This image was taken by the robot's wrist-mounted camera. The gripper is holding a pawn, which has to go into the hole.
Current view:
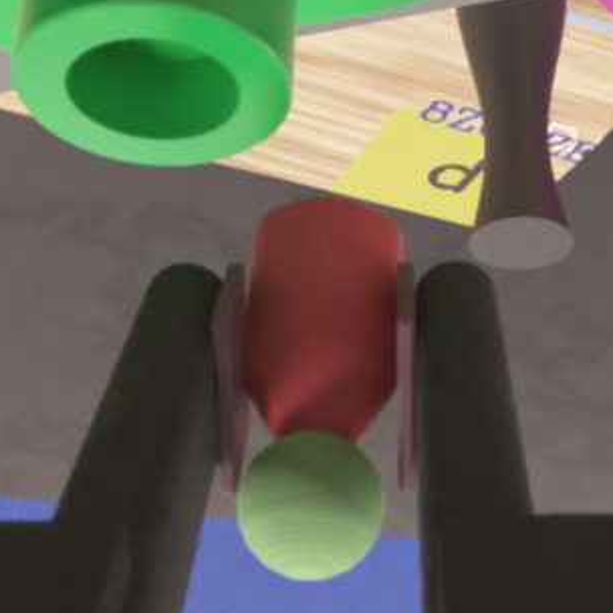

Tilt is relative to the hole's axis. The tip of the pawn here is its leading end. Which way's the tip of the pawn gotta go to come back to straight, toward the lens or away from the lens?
Toward
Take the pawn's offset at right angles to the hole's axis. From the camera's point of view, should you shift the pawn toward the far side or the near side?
The near side
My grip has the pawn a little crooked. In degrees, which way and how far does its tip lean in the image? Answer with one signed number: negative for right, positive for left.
-2°
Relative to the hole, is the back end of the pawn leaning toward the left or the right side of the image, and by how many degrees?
Toward the left side, 2 degrees
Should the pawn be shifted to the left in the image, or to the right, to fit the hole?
It should be shifted to the left.
